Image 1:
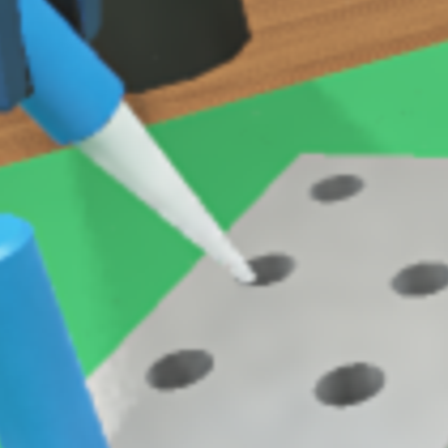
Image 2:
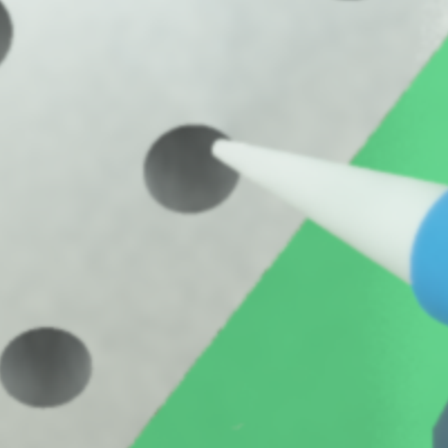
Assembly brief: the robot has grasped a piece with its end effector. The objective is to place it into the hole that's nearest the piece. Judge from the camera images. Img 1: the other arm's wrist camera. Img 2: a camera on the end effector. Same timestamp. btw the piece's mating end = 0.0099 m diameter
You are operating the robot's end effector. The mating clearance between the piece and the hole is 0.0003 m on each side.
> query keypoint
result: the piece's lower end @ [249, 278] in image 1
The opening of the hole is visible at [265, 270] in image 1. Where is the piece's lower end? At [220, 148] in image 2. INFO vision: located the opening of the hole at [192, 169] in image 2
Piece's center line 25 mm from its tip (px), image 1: [154, 180]
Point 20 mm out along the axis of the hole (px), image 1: [237, 162]
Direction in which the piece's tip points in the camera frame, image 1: [0.47, 0.61, 0.64]
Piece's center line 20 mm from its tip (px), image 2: [330, 193]
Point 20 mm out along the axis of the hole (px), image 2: [216, 257]
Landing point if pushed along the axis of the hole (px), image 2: [220, 146]
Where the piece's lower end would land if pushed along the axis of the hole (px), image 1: [250, 281]

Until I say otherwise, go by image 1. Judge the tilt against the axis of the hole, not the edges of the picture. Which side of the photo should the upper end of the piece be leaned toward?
The right.

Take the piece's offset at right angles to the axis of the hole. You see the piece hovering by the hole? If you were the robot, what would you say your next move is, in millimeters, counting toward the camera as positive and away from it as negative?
-2.5 mm

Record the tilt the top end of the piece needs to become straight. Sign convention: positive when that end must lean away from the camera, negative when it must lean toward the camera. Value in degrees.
9°

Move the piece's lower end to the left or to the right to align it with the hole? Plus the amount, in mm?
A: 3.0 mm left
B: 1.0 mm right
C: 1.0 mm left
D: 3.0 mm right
D

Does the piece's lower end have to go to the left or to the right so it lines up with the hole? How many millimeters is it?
3.0 mm right

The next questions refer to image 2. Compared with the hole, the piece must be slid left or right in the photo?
Left

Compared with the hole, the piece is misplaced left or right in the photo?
Right
